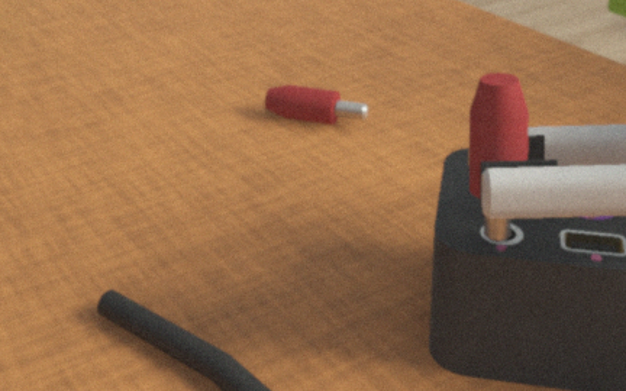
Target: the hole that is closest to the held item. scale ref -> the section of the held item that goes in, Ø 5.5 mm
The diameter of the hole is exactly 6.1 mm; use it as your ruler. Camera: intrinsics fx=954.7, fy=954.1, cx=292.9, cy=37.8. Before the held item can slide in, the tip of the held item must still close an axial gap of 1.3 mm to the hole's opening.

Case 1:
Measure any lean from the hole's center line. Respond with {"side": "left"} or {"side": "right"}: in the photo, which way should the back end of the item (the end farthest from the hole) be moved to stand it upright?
{"side": "right"}
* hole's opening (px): [501, 233]
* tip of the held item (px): [497, 237]
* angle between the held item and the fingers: 90.0°
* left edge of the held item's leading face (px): [487, 236]
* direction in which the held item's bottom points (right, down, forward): [0.05, 0.95, 0.30]
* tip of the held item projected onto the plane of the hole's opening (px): [496, 242]
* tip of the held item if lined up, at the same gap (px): [502, 228]
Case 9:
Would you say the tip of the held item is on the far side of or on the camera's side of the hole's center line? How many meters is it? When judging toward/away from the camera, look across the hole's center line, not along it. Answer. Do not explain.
0.0037 m to the camera's side
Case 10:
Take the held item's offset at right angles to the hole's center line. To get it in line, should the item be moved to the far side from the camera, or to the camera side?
To the far side from the camera, 3.7 mm.
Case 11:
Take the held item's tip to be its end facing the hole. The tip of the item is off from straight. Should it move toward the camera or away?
away
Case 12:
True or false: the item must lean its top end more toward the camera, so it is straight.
True
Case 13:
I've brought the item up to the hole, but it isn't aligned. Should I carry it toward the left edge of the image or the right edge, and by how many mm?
The right edge, 0.9 mm
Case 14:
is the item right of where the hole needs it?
no
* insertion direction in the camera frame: [0.02, 0.93, 0.36]
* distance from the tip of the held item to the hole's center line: 0.0038 m
